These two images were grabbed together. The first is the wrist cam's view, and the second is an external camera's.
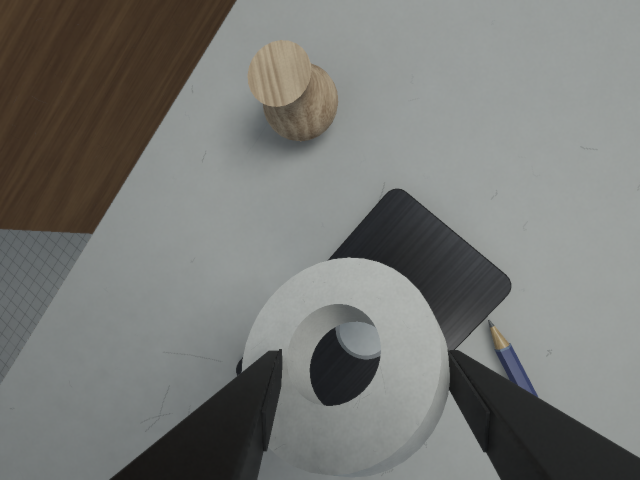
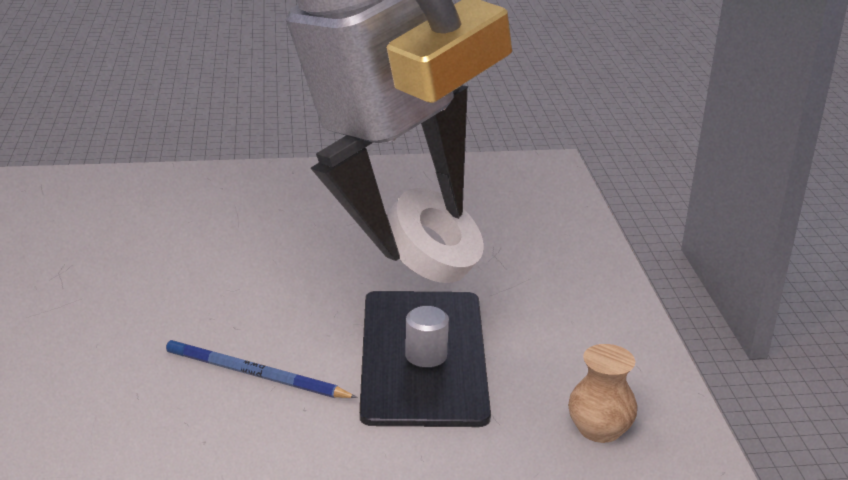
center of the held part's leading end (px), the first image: (350, 365)
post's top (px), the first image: (363, 330)
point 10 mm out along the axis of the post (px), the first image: (360, 335)
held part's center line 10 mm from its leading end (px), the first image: (337, 356)
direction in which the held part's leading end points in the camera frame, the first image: [0.41, 0.50, 0.77]
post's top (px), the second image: (427, 315)
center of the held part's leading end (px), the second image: (427, 243)
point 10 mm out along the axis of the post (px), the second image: (428, 300)
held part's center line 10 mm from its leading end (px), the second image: (436, 231)
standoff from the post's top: 48 mm
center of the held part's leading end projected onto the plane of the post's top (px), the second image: (424, 316)
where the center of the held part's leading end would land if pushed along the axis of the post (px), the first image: (368, 331)
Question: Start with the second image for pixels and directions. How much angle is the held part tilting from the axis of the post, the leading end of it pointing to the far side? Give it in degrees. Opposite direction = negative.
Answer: 13
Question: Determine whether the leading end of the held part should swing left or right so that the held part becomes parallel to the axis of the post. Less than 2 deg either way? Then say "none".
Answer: right
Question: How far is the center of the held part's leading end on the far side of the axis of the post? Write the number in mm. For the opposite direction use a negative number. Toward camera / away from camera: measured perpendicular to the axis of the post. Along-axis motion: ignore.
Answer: -1
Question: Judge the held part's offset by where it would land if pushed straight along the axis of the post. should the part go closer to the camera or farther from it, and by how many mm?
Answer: farther from the camera, 1 mm
